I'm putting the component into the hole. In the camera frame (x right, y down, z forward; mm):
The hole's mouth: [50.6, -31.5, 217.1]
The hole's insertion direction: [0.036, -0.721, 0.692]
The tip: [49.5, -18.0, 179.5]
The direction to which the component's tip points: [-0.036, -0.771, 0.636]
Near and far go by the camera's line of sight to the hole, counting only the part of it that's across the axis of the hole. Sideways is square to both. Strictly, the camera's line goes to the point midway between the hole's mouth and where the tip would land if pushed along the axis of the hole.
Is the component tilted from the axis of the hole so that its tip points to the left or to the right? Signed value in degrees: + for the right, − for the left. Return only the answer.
-2
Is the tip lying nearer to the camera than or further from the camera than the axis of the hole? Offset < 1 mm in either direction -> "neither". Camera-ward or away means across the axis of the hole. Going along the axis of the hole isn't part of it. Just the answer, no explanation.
nearer
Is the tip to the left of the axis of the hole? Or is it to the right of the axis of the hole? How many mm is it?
right, 6 mm
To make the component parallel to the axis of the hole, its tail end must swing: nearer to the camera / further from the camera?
nearer
